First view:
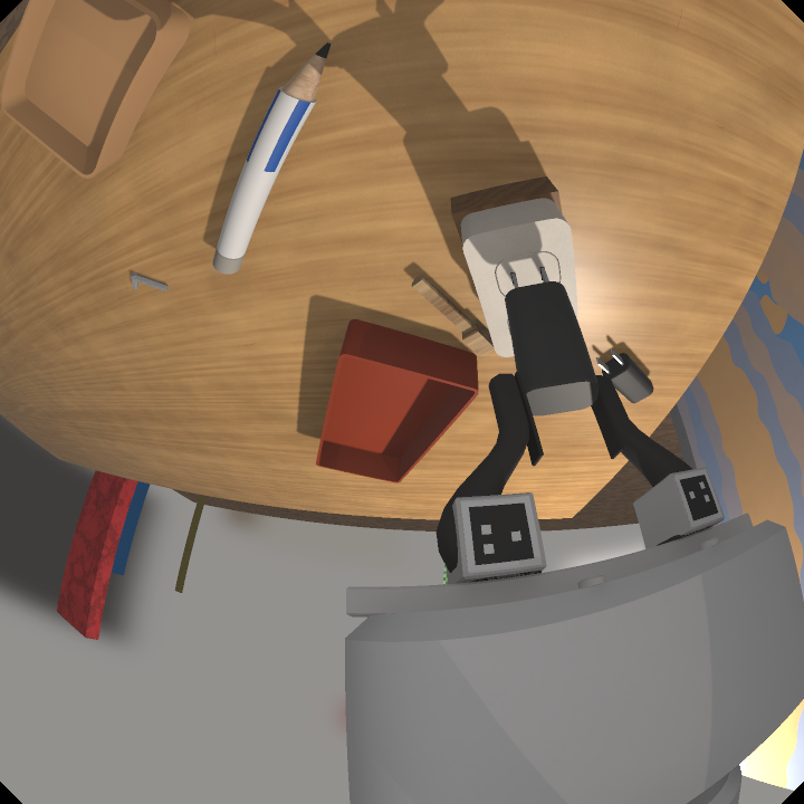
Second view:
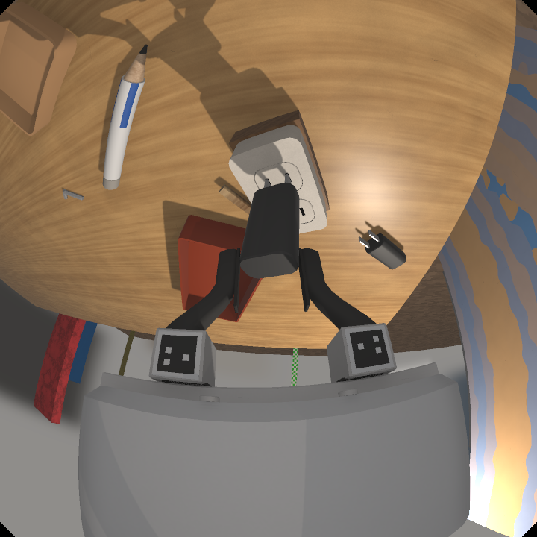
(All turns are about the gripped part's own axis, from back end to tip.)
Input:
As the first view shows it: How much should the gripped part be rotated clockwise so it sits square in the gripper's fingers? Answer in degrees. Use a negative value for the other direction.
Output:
25
